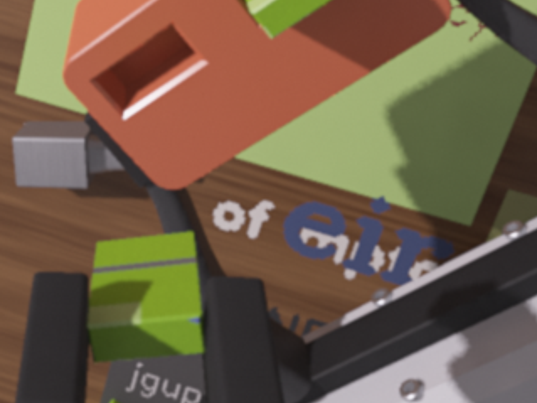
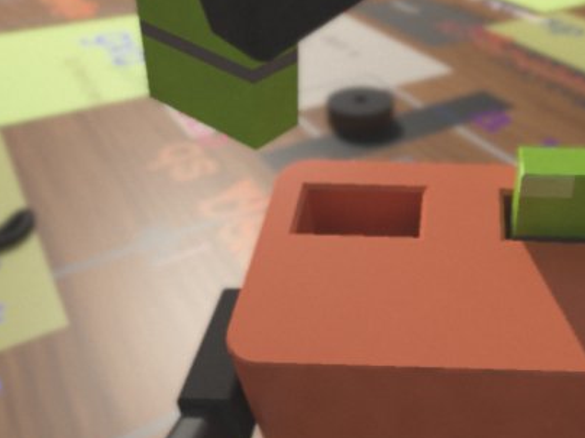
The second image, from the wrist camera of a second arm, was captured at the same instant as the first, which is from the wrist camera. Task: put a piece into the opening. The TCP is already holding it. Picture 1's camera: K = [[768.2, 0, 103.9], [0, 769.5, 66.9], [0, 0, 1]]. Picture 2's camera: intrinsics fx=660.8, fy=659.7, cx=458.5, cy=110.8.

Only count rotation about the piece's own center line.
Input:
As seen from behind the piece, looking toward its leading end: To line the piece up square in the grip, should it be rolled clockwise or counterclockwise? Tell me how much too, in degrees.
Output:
Clockwise, 10 degrees

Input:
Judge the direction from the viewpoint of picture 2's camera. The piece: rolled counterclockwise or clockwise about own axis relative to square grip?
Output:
Counterclockwise

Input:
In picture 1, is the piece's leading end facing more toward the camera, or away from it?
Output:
Away

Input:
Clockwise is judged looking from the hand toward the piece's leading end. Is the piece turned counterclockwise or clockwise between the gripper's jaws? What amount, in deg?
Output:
Counterclockwise, 10 degrees

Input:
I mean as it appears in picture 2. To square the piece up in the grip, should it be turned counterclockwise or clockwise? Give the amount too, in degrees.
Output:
Clockwise, 10 degrees
